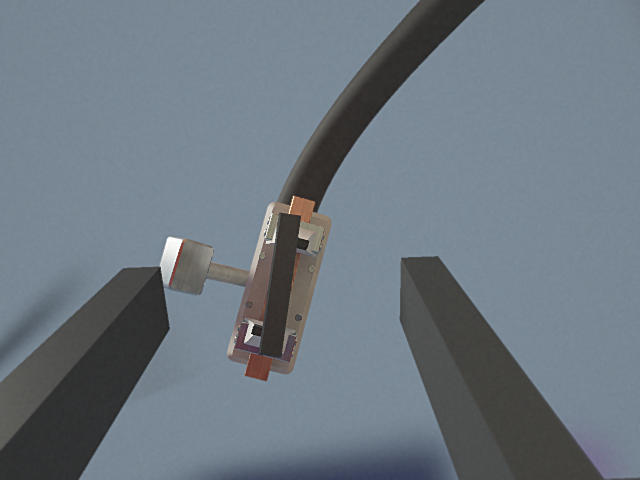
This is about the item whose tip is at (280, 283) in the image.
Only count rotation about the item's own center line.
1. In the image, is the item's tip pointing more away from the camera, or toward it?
Toward
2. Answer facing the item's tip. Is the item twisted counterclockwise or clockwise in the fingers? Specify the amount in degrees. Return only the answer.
7 degrees counterclockwise
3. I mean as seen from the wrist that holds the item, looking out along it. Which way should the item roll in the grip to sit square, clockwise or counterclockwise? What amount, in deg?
7 degrees counterclockwise
